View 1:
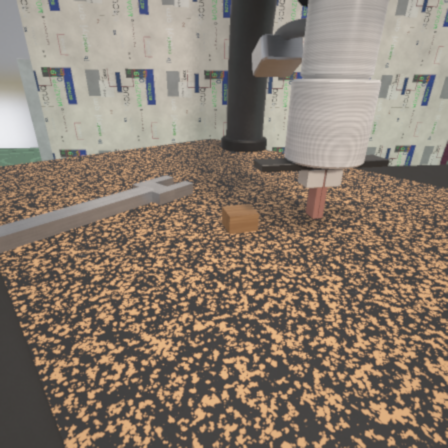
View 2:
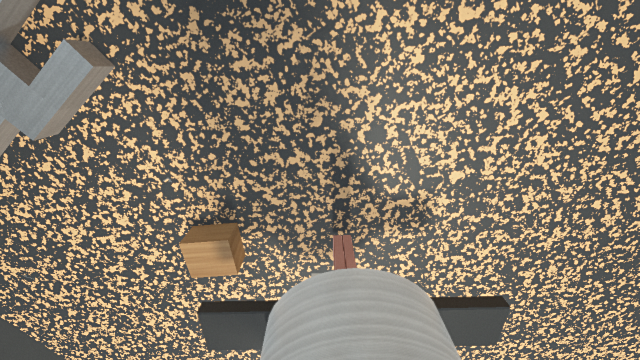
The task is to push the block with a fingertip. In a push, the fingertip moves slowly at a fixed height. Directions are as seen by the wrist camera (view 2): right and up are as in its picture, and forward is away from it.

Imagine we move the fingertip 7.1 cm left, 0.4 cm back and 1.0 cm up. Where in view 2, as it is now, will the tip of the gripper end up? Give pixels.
(213, 229)

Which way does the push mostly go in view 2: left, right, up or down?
left

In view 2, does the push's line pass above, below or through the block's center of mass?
Above it

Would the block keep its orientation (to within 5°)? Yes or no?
No

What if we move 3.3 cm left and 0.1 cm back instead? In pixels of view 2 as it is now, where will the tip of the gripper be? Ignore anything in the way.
(282, 245)

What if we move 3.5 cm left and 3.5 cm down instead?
(280, 307)
